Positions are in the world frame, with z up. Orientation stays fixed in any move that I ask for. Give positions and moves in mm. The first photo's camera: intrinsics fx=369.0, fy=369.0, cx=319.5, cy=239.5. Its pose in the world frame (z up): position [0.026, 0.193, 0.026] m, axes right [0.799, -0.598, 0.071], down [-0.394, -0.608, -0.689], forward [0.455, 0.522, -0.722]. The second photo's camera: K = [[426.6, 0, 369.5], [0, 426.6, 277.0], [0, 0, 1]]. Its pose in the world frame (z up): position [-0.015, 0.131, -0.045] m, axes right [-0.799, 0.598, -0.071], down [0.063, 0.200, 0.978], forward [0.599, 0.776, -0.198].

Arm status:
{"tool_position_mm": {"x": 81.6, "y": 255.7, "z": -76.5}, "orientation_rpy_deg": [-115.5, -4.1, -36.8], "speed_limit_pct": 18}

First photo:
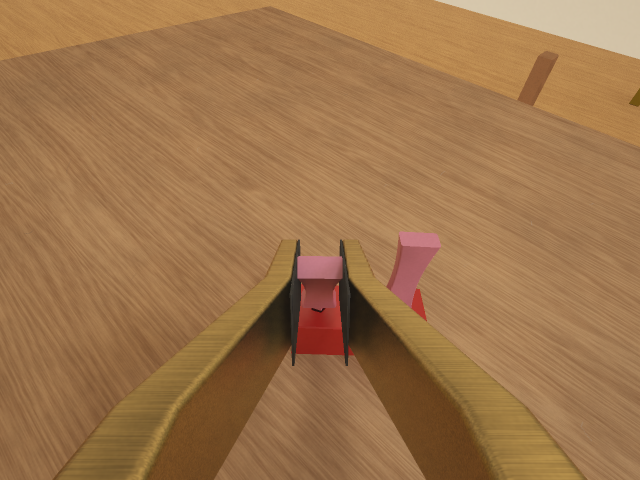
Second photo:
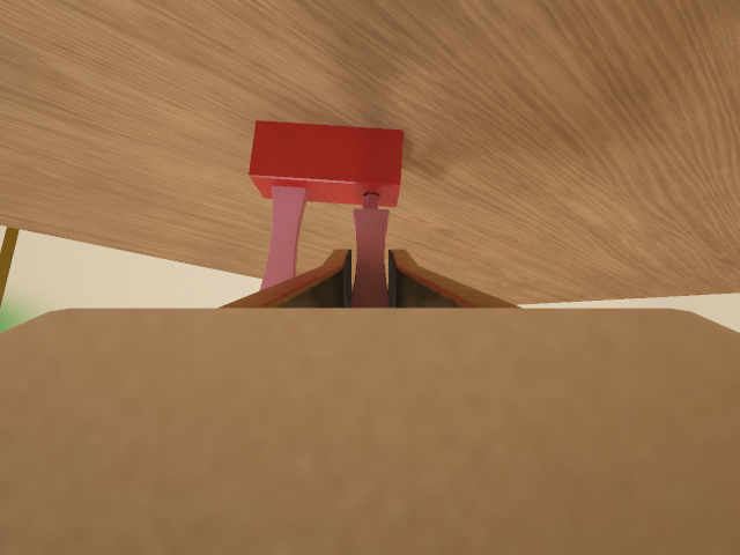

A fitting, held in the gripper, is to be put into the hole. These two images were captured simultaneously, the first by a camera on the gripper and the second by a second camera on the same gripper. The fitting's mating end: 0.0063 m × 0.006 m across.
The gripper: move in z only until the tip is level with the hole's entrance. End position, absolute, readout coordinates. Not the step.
{"x": 81.6, "y": 255.7, "z": -77.8}
